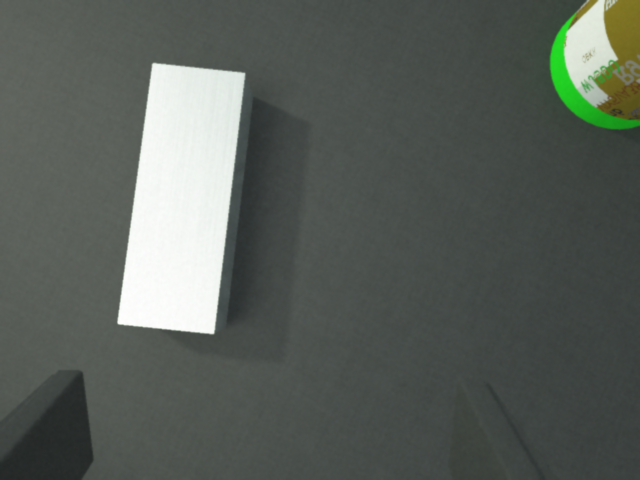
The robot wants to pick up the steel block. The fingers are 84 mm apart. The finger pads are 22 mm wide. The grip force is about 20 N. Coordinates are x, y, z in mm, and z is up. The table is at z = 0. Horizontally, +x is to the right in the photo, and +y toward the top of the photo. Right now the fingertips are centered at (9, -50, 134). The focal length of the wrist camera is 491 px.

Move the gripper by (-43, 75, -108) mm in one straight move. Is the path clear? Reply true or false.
true

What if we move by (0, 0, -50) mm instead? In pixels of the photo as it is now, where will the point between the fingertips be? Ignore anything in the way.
(284, 376)

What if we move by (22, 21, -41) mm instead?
(353, 313)

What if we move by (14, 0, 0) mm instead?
(333, 419)

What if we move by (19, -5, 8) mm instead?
(358, 456)

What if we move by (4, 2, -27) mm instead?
(295, 385)

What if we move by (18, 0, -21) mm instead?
(345, 397)

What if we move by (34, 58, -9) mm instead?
(406, 180)

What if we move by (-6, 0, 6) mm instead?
(242, 427)
